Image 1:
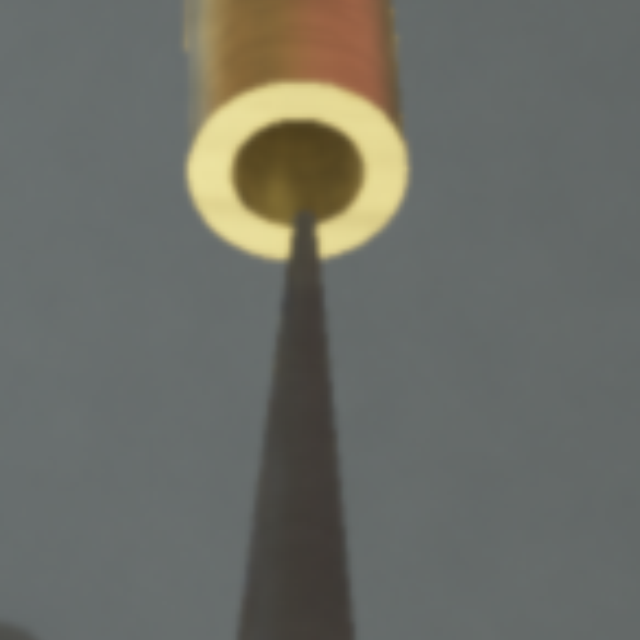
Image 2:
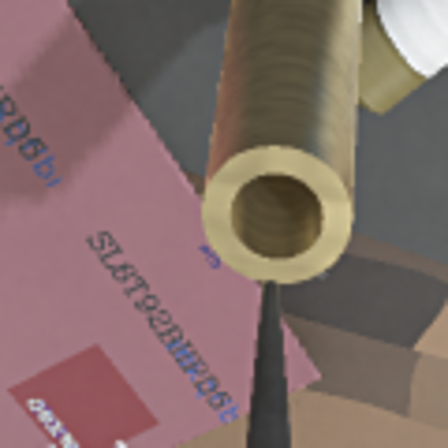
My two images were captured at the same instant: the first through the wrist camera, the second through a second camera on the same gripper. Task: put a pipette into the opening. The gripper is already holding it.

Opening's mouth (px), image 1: x=298, y=173
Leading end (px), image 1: x=304, y=221
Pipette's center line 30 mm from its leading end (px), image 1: x=298, y=517
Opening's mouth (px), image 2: x=277, y=217
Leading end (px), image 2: x=270, y=287
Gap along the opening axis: 7.8 mm
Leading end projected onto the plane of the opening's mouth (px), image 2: x=275, y=240
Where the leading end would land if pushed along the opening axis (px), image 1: x=300, y=142
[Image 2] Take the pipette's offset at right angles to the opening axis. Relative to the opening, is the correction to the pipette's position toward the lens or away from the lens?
Toward the lens
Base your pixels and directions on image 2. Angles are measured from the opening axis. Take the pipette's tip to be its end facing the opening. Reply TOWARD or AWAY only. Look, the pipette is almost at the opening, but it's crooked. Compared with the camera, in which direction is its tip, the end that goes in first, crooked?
TOWARD
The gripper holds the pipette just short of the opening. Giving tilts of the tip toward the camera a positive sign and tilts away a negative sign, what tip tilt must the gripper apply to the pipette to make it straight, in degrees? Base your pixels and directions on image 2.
-7°
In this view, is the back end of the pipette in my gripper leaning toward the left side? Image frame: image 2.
No
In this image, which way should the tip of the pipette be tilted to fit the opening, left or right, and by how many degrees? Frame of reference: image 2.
Right, 3 degrees
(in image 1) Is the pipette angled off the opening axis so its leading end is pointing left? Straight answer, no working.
No
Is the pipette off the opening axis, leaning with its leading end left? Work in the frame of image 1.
No
